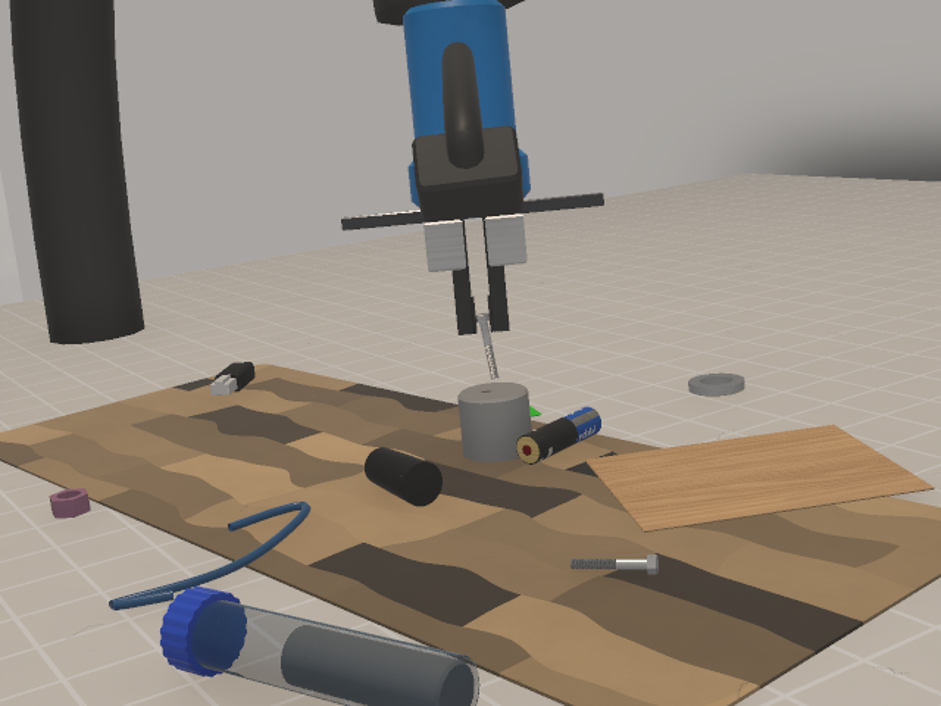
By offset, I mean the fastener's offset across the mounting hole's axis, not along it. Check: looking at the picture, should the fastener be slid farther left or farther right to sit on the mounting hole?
Farther left
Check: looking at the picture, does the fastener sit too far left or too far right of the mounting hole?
Too far right
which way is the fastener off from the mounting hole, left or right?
right
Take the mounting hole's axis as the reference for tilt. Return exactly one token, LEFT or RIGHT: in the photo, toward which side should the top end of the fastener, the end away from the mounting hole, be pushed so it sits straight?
RIGHT
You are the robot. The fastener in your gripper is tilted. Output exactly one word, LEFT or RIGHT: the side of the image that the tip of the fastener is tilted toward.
RIGHT
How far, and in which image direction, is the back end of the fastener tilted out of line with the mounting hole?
6° to the left
